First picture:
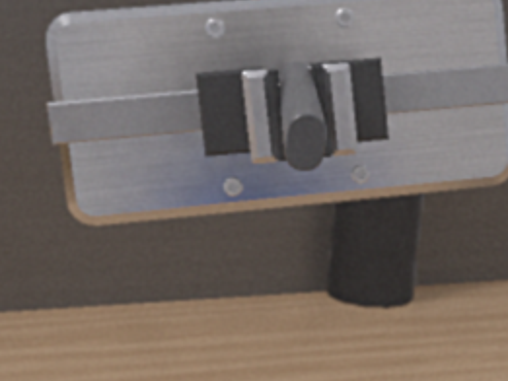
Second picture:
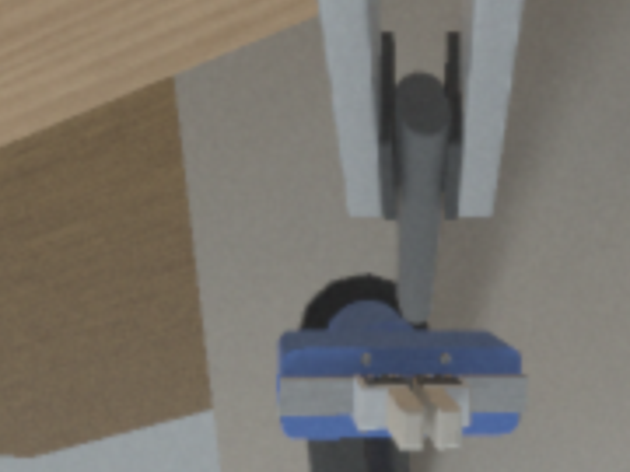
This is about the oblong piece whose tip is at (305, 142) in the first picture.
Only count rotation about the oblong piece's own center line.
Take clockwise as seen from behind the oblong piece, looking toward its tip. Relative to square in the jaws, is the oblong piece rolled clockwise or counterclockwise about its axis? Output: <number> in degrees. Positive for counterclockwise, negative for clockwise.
13
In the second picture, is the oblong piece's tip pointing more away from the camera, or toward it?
Away
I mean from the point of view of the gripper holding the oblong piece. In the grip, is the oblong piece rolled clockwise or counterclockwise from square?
Counterclockwise
